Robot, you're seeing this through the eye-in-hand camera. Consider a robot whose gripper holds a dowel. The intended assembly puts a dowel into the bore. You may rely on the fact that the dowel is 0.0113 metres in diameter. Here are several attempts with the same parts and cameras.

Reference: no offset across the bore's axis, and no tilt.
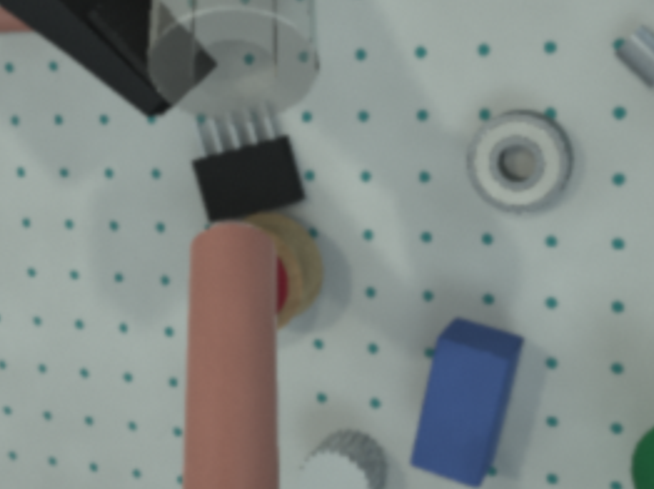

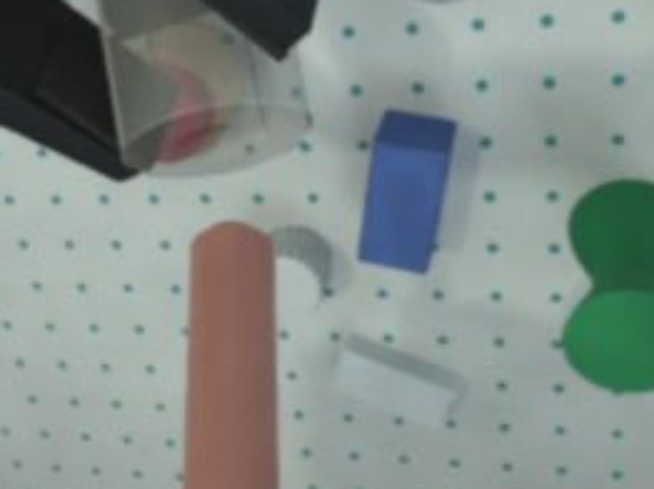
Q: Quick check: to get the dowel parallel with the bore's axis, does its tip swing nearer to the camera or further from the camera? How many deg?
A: nearer, 18 degrees
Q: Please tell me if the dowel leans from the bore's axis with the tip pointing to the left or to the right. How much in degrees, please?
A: right, 9 degrees
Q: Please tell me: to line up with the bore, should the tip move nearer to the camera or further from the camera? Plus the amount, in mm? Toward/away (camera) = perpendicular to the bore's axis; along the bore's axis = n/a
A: nearer, 6 mm
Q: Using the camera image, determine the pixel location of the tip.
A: [232, 236]
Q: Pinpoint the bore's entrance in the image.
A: [218, 143]
